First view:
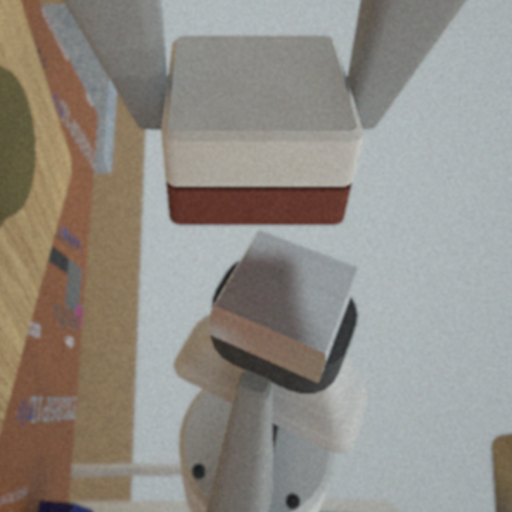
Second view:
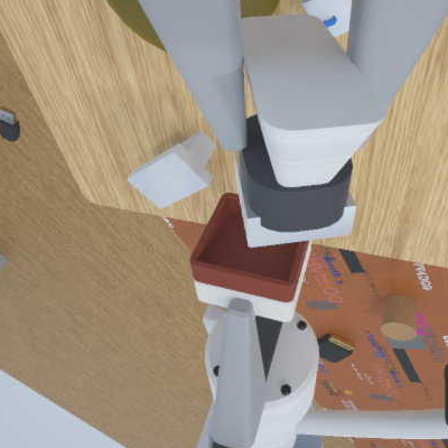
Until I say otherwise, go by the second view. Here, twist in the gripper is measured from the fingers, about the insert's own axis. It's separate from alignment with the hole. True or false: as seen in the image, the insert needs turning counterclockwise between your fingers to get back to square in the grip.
False
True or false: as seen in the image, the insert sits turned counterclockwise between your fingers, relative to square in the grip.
True
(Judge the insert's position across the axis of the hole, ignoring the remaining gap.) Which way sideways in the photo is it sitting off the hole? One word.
right
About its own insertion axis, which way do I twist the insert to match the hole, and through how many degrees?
Clockwise, through 25.7 degrees.
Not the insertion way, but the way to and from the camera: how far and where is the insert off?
12.9 mm too close to the camera
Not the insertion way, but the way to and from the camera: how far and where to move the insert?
12.9 mm farther from the camera
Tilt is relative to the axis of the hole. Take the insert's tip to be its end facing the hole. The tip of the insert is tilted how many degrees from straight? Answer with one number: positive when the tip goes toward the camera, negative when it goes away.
+2.2°
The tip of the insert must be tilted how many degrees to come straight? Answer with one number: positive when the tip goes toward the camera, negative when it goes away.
-2.2°
